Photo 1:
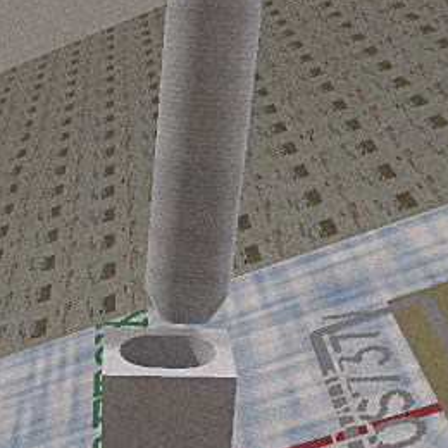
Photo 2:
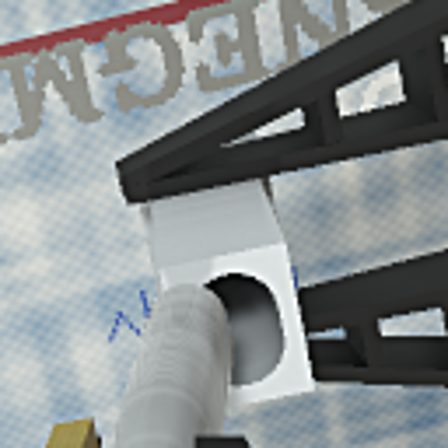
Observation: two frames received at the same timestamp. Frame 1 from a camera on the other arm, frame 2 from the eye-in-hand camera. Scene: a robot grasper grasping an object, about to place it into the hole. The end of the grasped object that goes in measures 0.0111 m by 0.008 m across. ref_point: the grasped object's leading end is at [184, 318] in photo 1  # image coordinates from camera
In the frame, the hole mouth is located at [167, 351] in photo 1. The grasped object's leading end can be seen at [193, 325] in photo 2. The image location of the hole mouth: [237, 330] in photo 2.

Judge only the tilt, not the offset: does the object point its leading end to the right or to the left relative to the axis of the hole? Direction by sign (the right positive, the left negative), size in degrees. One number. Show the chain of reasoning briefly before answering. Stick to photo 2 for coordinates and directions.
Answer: Leading end at [193, 325]
30 mm back along its center line: [173, 416]
If it were straight, that would be at [211, 425]
The difference has a component of 35.2 px to the left
At about 11.25 px/mm, that's 35.2 / 11.25 = 3.1 mm
Its rear end leans asin(3.1 / 30) = 6° that way, so its leading end points to the right
So: 6
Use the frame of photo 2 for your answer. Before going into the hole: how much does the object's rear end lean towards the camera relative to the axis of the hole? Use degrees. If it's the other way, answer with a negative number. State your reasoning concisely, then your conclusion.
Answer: Leading end at [193, 325]
30 mm back along its center line: [173, 416]
If it were straight, that would be at [211, 425]
The difference has a component of 16.2 px nearer to the camera
At about 10.62 px/mm, that's 16.2 / 10.62 = 1.5 mm
Its rear end leans asin(1.5 / 30) = 3° that way, so its leading end points further from the camera
So: 3
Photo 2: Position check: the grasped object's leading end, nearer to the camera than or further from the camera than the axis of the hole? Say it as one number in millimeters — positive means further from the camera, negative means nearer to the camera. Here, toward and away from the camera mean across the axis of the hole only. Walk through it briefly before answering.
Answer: Photo 2: leading end at [193, 325], hole at [237, 330]
Photo 1: leading end at [184, 318], hole at [167, 351]
Let g be the gap along the axis, d the offset away from photo 2's camera, and s the offset to the right in photo 2
s ≈ -4.4 mm
In photo 2 it looks -1.6 mm out along the axis: 0.31 g + 0.95 d + 0.03 s = -1.6
In photo 1 it looks 4.4 mm out along the axis: 0.89 g - 0.03 d - 0.45 s = 4.4
Solving: g = 2.6 mm, d = -2.4 mm
So: -2.4
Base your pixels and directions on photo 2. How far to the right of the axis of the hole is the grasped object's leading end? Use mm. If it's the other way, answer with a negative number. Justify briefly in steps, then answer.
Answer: Leading end at [193, 325], hole at [237, 330]
Gap along the axis ≈ 2.6 mm
Pushed straight in, it lands at [192, 318]
Its miss has a component of 41.8 px to the left
Scale that way ≈ 9.44 px/mm
Offset = 41.8 / 9.44 = 4.4 mm
So: -4.4
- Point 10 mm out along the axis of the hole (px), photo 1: [170, 279]
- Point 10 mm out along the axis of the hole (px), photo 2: [245, 359]
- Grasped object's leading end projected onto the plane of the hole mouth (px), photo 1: [183, 336]
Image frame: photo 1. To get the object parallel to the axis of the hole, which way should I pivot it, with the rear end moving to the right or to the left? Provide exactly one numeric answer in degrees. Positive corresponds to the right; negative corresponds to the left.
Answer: -2
